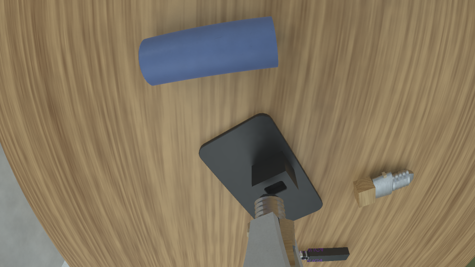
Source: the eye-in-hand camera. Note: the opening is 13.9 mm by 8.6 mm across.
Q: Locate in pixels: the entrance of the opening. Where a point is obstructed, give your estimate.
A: (275, 188)

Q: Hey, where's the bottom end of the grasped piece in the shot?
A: (268, 195)

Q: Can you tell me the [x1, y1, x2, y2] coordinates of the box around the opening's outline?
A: [263, 180, 287, 196]

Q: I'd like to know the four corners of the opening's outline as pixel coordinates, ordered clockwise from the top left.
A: (263, 188), (281, 180), (287, 188), (269, 196)

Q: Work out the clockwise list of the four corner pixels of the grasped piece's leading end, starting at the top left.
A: (263, 194), (273, 193), (273, 197), (263, 198)

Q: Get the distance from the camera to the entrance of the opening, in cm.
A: 17.7 cm

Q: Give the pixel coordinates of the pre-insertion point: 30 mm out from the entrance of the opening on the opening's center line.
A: (279, 221)

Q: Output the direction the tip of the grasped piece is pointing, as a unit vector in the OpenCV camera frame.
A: [0.03, -0.53, 0.85]

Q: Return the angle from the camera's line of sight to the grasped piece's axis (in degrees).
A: 46°

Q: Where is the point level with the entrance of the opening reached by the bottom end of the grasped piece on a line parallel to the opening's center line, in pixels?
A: (267, 188)

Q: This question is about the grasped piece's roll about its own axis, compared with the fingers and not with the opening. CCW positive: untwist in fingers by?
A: +30°

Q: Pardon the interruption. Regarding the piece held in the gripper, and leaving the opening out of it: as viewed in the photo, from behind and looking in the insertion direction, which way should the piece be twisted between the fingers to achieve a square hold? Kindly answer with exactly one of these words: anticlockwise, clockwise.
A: anticlockwise

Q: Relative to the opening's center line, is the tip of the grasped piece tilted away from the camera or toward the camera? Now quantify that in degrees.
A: toward, 2°

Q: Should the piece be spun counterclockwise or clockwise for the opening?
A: Counterclockwise
